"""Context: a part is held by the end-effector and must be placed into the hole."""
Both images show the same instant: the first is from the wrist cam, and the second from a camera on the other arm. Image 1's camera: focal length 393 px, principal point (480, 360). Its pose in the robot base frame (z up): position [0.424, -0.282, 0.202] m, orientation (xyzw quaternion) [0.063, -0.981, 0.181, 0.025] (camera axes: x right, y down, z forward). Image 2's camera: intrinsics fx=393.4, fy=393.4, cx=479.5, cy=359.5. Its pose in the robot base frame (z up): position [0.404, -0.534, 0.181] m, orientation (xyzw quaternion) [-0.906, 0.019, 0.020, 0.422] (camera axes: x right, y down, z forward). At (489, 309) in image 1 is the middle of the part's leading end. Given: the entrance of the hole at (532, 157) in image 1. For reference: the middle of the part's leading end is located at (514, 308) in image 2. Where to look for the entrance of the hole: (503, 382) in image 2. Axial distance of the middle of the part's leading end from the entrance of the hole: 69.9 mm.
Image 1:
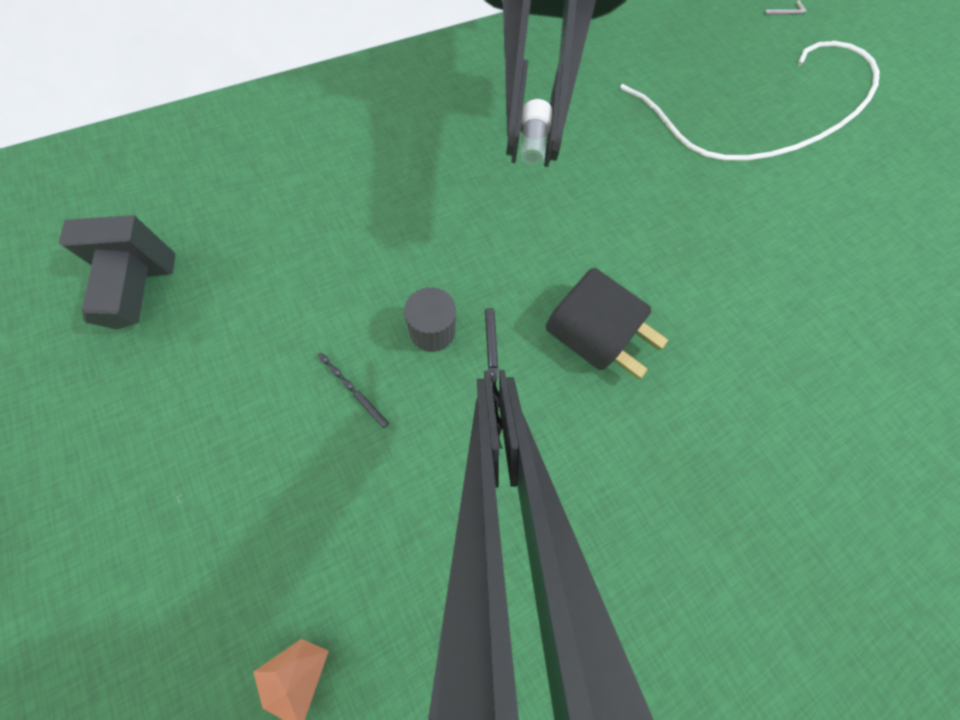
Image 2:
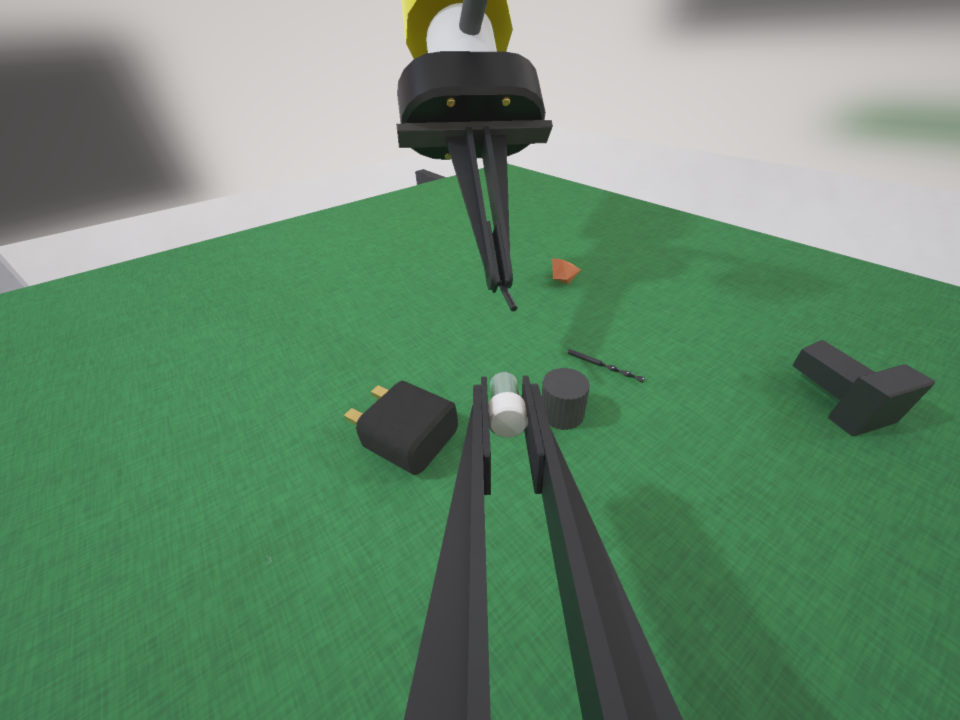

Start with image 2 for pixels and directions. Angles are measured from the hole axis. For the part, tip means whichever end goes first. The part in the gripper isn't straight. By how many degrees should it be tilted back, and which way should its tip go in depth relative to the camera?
6°, tip toward the camera
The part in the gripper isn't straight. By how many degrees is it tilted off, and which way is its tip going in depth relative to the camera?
6°, tip away from the camera
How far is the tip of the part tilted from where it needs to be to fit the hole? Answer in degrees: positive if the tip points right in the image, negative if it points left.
+9°
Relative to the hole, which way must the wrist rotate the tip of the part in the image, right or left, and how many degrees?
Left, 9 degrees
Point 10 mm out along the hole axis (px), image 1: (529, 178)
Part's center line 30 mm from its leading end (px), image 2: (501, 284)
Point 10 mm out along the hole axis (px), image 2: (501, 368)
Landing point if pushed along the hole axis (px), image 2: (530, 383)
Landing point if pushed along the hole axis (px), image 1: (508, 156)
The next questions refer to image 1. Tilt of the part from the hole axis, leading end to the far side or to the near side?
Far side
